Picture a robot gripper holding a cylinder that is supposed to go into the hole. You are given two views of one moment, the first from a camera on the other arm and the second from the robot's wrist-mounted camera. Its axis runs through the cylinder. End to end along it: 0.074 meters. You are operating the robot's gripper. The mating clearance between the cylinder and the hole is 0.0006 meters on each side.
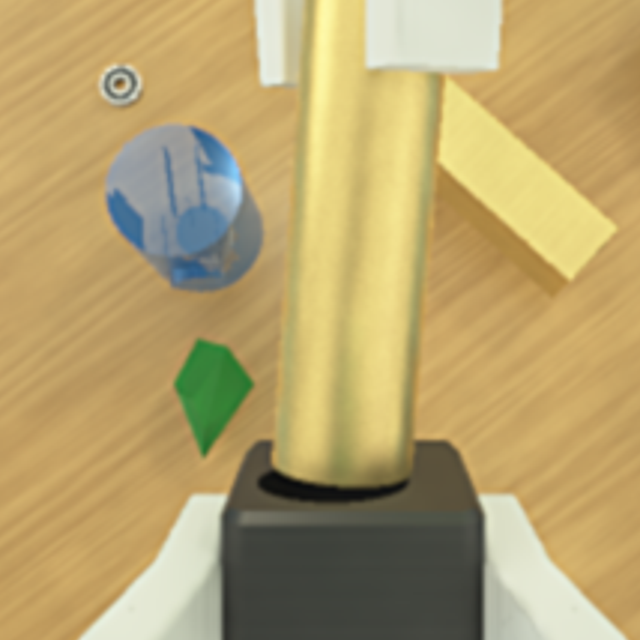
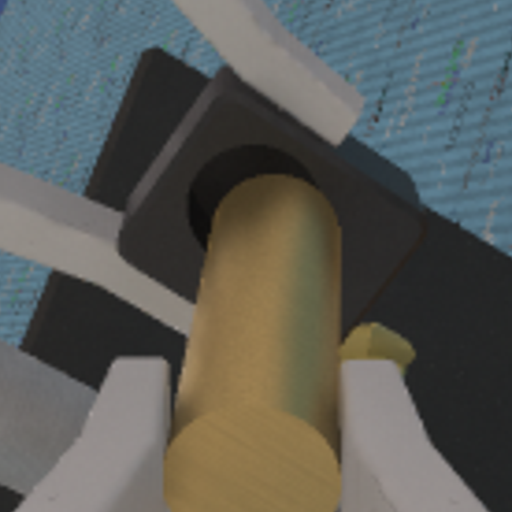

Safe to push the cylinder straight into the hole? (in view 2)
No. Tilt the cylinder's tail end 3° right and 3° closer to the camera, pivoting on its tip. Shift the cylinder 3.8 mm left and 4.3 mm closer to the camera. Then push it straight in.
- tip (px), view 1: (342, 465)
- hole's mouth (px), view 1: (332, 480)
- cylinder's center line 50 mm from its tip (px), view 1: (366, 151)
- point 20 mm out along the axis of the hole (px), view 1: (332, 353)
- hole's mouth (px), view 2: (253, 208)
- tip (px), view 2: (275, 233)
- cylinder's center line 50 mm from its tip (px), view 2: (260, 380)
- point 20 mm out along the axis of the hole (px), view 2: (252, 251)
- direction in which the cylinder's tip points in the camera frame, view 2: [0.04, -0.38, 0.92]
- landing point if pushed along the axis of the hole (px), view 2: (275, 230)
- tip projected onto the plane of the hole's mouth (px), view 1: (342, 471)
